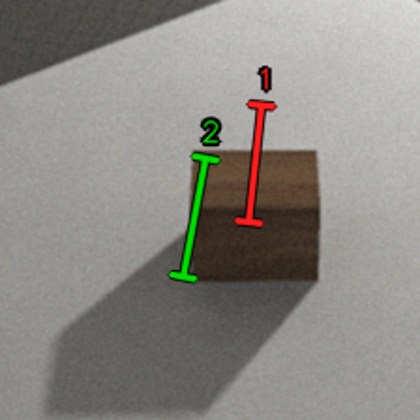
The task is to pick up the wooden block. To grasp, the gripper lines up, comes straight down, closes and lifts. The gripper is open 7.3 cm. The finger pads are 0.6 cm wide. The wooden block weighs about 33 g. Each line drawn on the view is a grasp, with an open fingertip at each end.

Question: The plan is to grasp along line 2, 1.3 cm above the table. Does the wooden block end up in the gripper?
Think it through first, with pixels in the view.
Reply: Open fingertips: (183, 276) and (205, 158)
Way in: clear.
The fingers overlap it by 2.0 cm from their tips.
Width at the pads: 3.4 cm
Once gripped, the pads press on it head-on.
Weight: about 33 g
Center of mass: (255, 215), 2.2 cm horizontally from the middle of where it's gripped
The pads can hold that.
Answer: Yes
